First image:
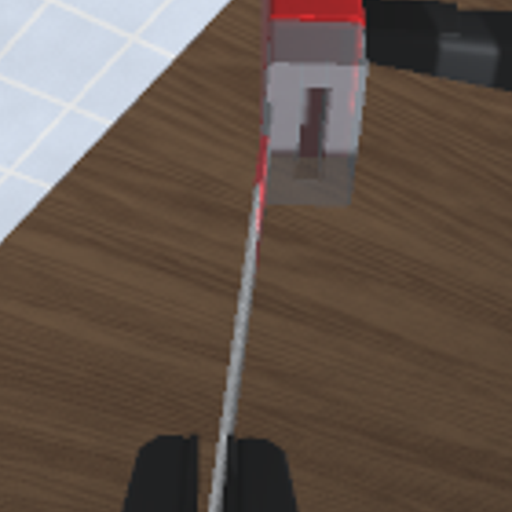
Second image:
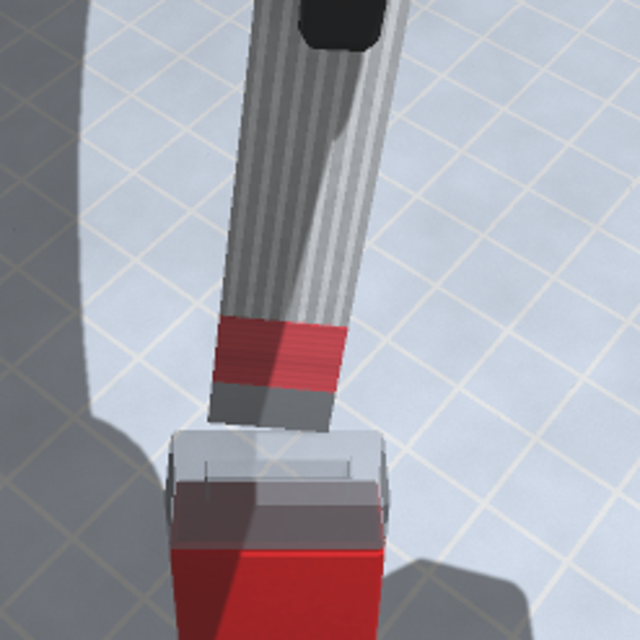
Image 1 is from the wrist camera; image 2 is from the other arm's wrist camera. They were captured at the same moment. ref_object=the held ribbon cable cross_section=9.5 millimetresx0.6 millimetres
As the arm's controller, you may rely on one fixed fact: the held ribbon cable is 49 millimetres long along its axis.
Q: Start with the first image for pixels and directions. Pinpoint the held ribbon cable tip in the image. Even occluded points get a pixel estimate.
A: (266, 148)
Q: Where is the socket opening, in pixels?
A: (311, 137)
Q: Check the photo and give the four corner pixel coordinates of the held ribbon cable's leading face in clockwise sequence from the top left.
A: (265, 102), (272, 103), (267, 193), (260, 192)
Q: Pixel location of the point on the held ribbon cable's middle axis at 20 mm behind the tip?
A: (242, 326)
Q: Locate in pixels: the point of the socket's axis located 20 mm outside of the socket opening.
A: (317, 338)
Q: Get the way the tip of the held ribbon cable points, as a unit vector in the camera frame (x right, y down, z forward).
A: [0.11, -0.55, 0.82]
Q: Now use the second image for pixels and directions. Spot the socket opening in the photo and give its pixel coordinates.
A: (277, 466)
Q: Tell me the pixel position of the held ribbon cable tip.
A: (268, 425)
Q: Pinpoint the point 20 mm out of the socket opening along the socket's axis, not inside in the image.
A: (277, 251)
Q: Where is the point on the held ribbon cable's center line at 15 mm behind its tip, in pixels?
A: (293, 261)
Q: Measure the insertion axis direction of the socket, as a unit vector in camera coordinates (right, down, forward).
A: [0.00, 0.77, 0.64]
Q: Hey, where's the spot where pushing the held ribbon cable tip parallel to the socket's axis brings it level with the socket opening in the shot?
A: (268, 432)
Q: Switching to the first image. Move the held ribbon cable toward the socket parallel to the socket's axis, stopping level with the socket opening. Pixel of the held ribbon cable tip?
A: (266, 142)
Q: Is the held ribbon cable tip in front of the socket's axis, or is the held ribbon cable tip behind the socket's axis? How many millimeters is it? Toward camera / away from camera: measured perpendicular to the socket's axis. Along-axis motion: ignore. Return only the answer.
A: 0.5 mm behind
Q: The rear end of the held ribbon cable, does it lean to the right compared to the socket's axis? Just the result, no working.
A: no
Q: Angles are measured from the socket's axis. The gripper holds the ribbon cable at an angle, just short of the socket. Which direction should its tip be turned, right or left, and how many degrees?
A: Left, 5 degrees
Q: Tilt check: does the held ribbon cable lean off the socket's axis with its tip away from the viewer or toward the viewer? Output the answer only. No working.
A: away
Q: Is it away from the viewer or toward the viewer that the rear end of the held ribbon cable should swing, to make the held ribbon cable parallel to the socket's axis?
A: away
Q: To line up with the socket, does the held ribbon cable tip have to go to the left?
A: no
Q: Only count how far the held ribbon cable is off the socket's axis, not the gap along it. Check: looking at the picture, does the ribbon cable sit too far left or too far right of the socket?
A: Too far left
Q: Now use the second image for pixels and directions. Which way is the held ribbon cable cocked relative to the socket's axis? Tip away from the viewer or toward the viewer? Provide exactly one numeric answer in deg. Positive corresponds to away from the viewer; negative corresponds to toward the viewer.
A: -5
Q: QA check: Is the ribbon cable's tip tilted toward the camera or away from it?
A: The tip is tilted 5° toward the camera.
